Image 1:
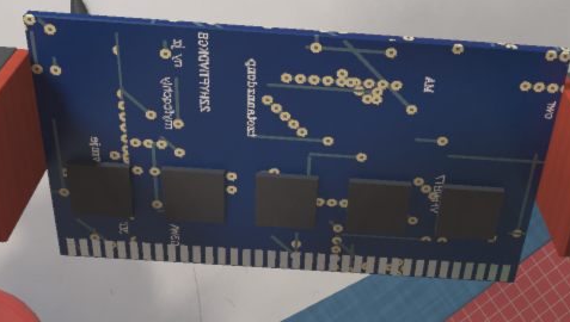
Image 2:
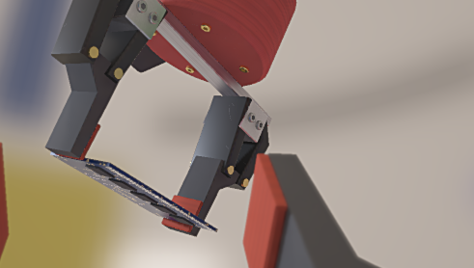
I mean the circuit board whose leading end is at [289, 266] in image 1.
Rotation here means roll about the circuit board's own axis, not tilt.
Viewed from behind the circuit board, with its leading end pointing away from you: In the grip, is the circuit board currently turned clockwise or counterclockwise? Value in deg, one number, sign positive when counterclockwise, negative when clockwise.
-3
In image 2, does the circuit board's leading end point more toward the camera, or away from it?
Toward
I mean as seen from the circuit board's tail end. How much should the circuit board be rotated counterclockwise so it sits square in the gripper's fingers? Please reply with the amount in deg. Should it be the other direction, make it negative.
+3
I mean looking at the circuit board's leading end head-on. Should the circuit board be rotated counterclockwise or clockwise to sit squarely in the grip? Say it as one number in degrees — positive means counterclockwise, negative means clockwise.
-3
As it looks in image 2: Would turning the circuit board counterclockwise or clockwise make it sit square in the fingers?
Clockwise
